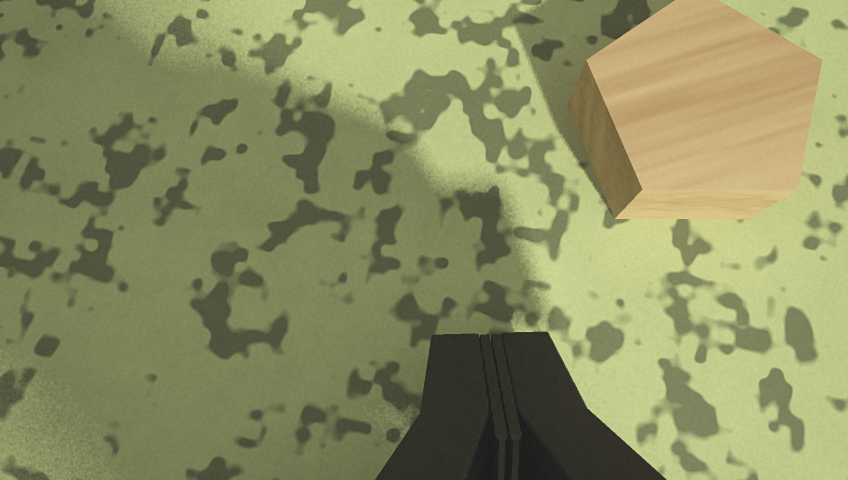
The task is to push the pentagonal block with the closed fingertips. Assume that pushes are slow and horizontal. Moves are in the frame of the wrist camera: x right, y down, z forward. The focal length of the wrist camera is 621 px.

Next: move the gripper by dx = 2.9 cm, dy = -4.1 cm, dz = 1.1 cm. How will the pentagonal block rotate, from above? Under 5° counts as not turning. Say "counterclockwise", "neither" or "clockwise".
neither
